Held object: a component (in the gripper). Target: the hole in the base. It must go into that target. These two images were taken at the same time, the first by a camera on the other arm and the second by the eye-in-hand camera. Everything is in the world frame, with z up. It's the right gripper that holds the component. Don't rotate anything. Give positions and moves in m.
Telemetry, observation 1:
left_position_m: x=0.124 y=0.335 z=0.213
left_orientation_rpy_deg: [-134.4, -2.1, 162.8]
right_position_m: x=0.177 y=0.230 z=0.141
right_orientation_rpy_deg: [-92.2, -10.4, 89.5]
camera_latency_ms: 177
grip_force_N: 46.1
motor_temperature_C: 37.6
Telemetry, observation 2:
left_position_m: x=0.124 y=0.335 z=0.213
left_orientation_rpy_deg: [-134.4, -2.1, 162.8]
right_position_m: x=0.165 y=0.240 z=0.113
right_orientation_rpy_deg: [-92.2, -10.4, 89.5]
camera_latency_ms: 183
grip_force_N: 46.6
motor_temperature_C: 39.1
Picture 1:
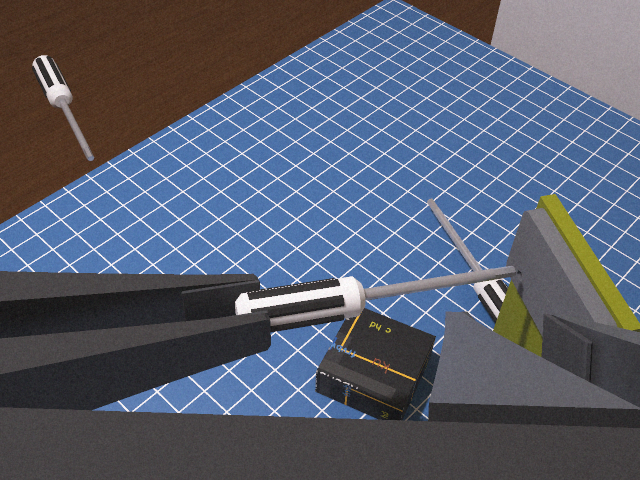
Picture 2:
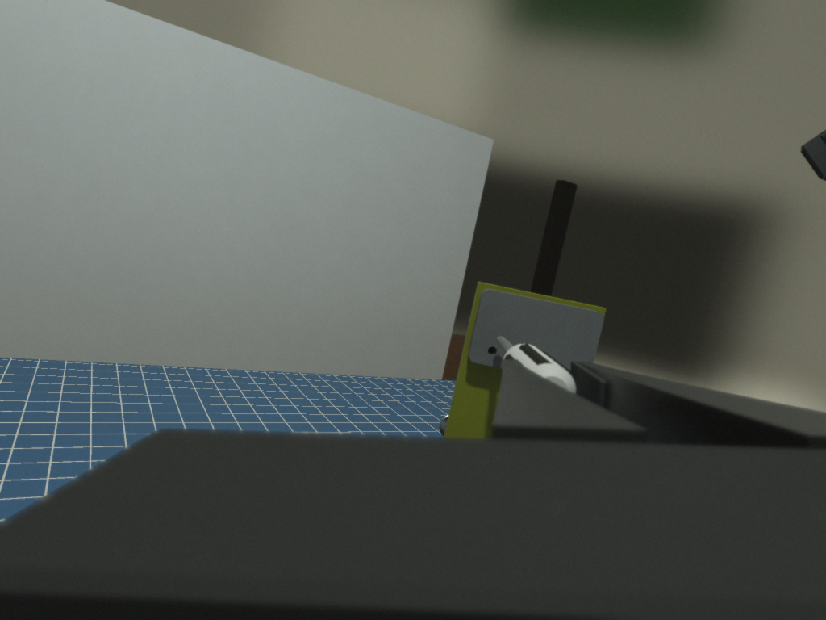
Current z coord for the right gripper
0.113
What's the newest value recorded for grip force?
46.6 N
